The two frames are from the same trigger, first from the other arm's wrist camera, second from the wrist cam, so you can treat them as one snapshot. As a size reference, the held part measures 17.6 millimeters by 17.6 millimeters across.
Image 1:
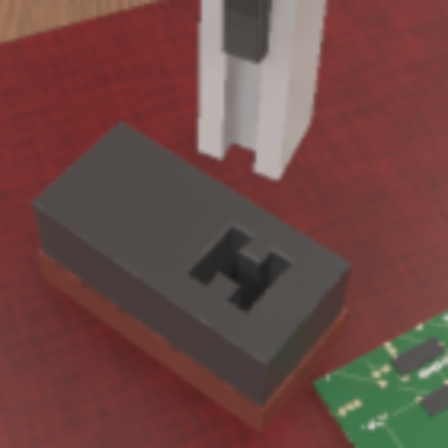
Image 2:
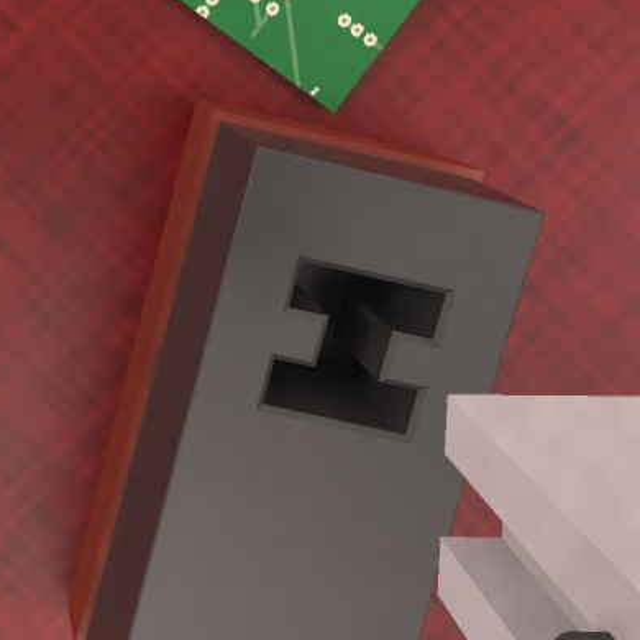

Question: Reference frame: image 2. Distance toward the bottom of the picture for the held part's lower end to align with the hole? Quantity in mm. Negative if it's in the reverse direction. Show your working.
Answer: Tip at [547, 496], hole at [355, 350]
Gap along the axis ≈ 52.5 mm
Pushed straight in, it lands at [365, 325]
Its miss has a component of 25.6 px toward the top of the picture
Scale that way ≈ 8.02 px/mm
Offset = 25.6 / 8.02 = 3.2 mm
Answer: +3.2
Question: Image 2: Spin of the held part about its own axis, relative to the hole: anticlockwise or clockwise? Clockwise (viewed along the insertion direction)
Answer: anticlockwise
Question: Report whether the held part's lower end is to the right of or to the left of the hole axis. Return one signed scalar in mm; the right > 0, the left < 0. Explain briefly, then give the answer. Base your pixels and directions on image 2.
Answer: Tip at [547, 496], hole at [355, 350]
Gap along the axis ≈ 52.5 mm
Pushed straight in, it lands at [365, 325]
Its miss has a component of 8.5 px to the right
Scale that way ≈ 8.21 px/mm
Offset = 8.5 / 8.21 = 1.0 mm
Answer: +1.0
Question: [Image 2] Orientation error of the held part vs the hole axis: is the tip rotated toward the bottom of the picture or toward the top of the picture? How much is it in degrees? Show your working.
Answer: Tip at [547, 496]
10 mm back along its center line: [596, 546]
If it were straight, that would be at [602, 547]
The difference has a component of 1.2 px toward the top of the picture
At about 12.33 px/mm, that's 1.2 / 12.33 = 0.1 mm
Its back end leans asin(0.1 / 10) = 1° that way, so its tip points toward the bottom of the picture
Answer: down, 1°
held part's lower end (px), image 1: [255, 136]
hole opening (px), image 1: [239, 266]
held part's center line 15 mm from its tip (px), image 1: [259, 84]
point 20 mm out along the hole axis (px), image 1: [240, 219]
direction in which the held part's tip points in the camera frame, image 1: [0.02, 0.68, 0.73]
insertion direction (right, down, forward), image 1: [0.04, 0.65, 0.76]
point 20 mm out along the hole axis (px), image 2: [408, 405]
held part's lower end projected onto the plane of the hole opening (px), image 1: [249, 274]
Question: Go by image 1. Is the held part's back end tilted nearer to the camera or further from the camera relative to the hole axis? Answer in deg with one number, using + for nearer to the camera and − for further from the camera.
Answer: -2
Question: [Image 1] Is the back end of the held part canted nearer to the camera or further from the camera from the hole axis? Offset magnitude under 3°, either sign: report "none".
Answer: none
